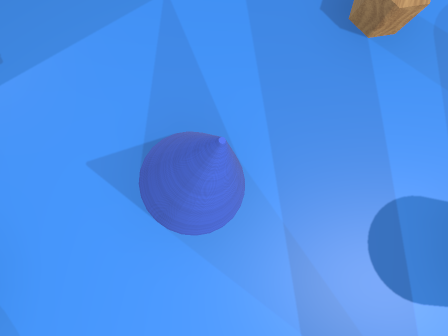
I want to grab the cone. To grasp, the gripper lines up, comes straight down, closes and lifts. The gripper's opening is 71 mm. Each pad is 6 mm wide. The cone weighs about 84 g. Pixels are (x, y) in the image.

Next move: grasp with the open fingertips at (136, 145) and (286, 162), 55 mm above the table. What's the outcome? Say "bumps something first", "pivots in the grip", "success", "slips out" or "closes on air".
success
